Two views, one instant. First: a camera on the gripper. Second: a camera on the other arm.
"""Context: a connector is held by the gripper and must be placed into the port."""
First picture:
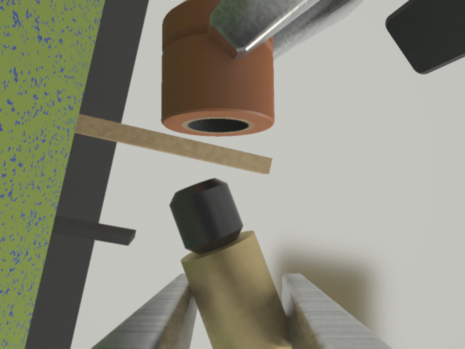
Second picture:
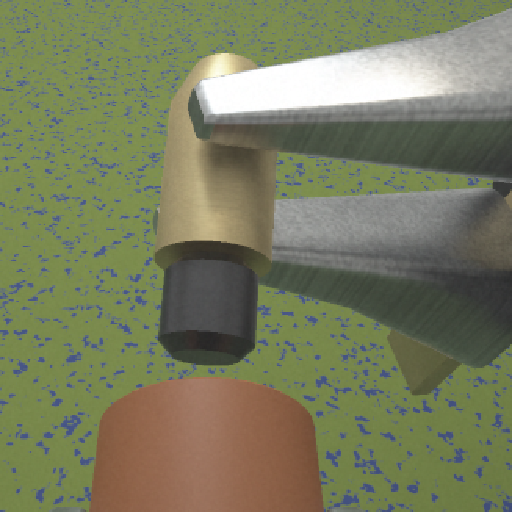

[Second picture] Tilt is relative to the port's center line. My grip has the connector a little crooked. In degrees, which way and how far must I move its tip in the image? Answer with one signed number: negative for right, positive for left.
-4°
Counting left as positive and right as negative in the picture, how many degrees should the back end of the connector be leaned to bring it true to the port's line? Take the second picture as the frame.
4°
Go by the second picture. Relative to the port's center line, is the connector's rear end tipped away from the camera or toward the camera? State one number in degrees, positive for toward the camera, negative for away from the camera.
20
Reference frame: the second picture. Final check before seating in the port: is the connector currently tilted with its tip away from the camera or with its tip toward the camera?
It is tilted with its tip 20° away from the camera.
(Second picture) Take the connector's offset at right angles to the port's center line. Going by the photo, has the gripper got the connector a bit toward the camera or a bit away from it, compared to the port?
A bit away from the camera, 5 mm.
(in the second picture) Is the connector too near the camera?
No
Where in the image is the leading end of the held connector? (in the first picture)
[195, 185]
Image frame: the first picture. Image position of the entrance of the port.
[218, 125]
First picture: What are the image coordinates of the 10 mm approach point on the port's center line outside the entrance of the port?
[218, 169]
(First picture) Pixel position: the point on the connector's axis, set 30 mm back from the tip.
[243, 315]
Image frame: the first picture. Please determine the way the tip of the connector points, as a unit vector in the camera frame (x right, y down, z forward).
[-0.36, -0.93, 0.06]
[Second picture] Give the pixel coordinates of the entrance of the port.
[206, 430]
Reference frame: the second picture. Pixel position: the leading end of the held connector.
[205, 358]
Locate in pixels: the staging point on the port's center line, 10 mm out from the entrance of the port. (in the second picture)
[206, 359]
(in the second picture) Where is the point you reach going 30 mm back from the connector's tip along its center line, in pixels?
[220, 165]
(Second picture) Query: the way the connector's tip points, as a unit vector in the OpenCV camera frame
[-0.07, 0.94, -0.32]
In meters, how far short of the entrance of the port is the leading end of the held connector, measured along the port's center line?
0.014 m
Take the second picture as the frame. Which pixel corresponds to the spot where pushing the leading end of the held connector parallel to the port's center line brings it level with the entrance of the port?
[205, 449]
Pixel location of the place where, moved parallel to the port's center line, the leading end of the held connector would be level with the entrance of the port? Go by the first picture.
[195, 125]
